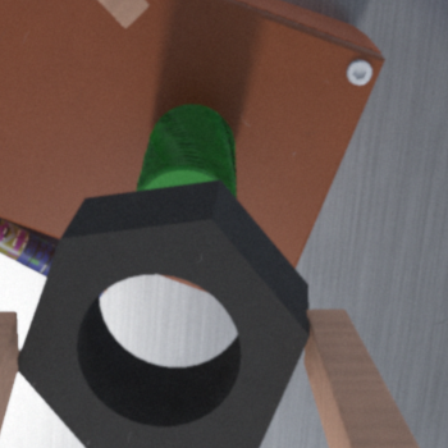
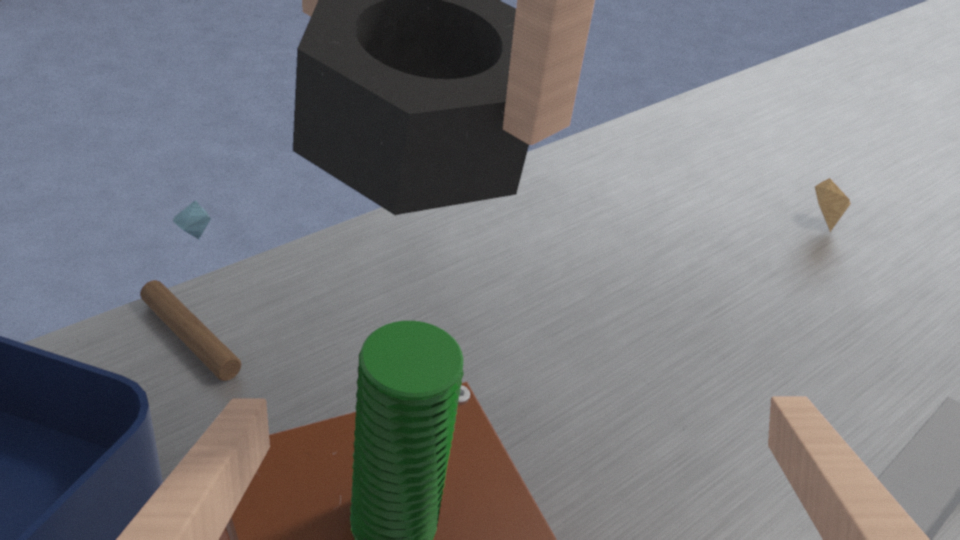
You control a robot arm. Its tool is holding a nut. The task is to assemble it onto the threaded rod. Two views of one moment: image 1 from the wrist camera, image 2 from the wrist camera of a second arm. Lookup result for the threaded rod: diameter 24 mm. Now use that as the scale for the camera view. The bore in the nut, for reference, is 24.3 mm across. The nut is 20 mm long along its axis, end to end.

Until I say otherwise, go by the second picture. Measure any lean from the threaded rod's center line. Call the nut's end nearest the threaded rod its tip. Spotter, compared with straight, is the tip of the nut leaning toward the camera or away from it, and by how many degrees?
Away from the camera, 2°

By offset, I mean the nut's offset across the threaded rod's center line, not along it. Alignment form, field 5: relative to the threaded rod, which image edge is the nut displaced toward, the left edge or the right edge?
Left edge

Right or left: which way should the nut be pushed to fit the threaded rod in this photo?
It should be pushed to the right.

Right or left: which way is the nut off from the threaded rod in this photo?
It's off to the left.

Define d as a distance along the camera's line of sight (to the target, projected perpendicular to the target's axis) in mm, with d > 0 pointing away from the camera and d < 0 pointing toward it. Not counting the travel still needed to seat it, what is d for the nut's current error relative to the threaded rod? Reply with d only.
-4.1

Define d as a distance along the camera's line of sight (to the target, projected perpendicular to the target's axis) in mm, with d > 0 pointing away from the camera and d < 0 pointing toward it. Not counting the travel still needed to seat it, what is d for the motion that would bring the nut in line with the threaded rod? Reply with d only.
4.1

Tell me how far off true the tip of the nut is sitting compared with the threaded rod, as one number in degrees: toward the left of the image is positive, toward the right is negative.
3°
